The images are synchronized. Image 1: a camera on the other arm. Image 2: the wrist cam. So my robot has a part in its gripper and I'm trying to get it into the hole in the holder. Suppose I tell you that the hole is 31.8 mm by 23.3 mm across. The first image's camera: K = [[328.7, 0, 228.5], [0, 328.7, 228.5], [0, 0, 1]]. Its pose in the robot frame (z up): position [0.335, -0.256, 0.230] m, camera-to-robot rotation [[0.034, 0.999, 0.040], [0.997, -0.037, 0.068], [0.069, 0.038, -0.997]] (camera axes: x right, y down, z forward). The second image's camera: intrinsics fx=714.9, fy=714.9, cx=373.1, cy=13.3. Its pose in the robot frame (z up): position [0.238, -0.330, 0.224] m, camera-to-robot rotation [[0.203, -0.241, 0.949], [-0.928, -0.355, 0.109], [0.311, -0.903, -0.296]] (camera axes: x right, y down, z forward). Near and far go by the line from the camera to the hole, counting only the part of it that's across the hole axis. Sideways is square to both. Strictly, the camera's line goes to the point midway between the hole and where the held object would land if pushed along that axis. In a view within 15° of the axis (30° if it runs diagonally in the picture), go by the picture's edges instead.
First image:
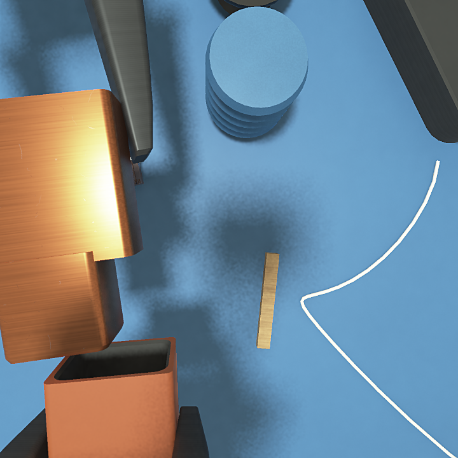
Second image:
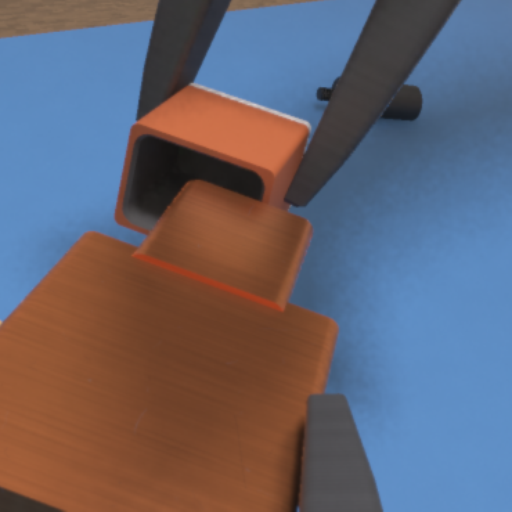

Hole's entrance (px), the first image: (118, 357)
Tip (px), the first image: (70, 343)
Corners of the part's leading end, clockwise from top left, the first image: (5, 365), (41, 337), (123, 325), (105, 350)
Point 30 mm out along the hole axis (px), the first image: (113, 268)
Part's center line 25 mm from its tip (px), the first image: (59, 269)
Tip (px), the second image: (240, 237)
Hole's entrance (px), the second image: (191, 198)
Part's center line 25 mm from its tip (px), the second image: (203, 307)
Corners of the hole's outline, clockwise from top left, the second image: (139, 134), (263, 178), (242, 261), (123, 217)
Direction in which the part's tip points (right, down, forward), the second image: [0.11, -0.25, 0.96]
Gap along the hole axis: 5 mm
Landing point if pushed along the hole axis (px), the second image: (249, 225)
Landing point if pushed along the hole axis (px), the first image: (71, 359)
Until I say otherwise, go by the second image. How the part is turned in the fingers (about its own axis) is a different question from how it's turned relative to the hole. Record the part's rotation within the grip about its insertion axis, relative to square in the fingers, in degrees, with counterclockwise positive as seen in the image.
-18.8°
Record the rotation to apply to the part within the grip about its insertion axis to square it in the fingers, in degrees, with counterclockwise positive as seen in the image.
+18.8°
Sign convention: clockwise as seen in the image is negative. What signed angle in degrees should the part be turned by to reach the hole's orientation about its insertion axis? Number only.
3.7
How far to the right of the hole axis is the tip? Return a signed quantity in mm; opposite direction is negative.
15
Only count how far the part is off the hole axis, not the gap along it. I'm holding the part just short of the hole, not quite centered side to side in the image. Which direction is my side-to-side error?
Rightward.
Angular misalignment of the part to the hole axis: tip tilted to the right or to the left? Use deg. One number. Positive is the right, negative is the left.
-4.8
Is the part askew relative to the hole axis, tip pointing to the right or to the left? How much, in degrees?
4.8° left
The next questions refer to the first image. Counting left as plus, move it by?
-14 mm
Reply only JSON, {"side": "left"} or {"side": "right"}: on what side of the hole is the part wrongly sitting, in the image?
{"side": "left"}
